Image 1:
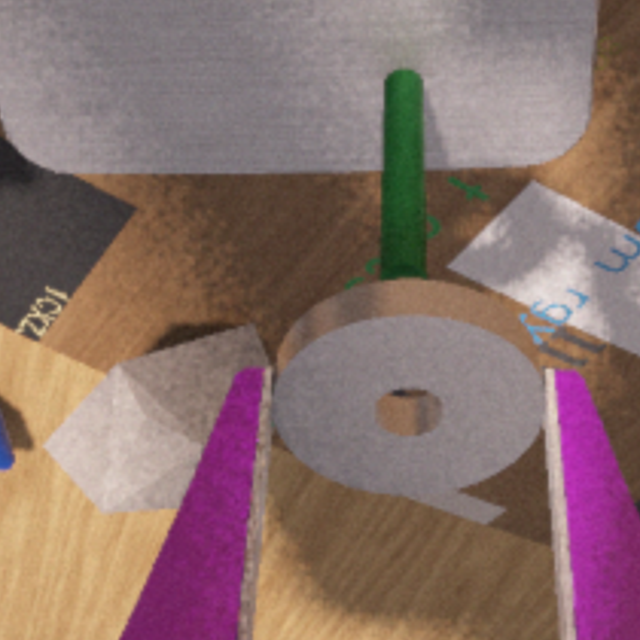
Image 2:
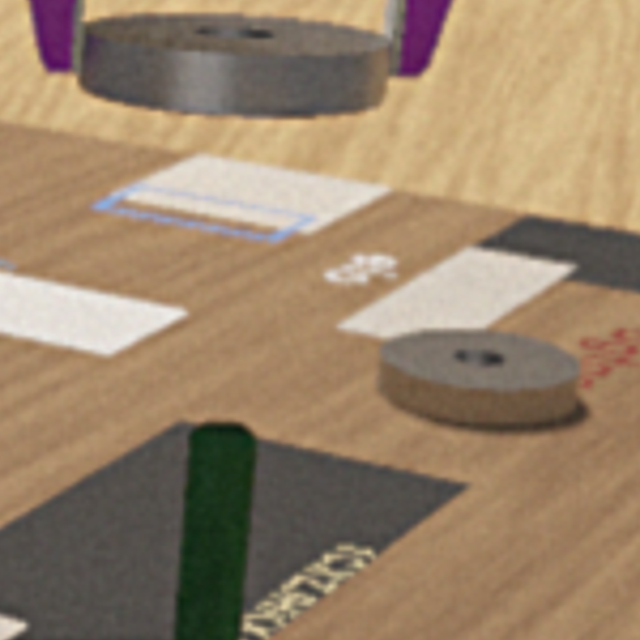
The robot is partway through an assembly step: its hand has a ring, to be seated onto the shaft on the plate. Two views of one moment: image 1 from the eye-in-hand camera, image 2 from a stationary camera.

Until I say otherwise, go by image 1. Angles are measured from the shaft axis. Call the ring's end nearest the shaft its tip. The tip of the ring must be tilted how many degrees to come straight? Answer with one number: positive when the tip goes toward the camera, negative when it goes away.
+5°
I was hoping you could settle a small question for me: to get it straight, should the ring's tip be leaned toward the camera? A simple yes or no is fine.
Yes
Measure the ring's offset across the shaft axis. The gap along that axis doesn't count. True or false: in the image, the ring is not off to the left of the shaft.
True
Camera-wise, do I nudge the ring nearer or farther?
farther
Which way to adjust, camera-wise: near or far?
Far.
